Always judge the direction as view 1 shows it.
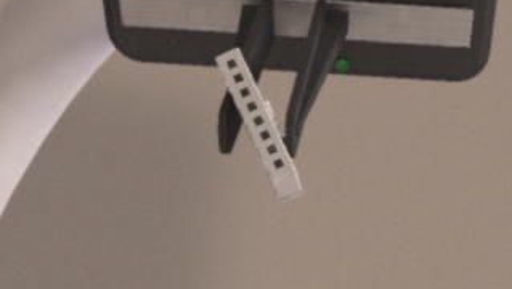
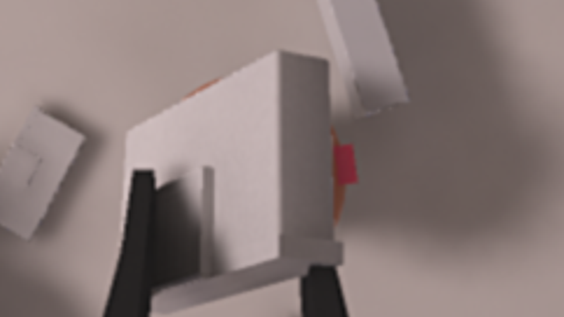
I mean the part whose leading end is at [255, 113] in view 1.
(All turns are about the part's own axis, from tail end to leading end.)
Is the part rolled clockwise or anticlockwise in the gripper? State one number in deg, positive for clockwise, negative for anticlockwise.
-28
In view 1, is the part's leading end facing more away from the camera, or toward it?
toward
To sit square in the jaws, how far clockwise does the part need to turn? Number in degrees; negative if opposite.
28
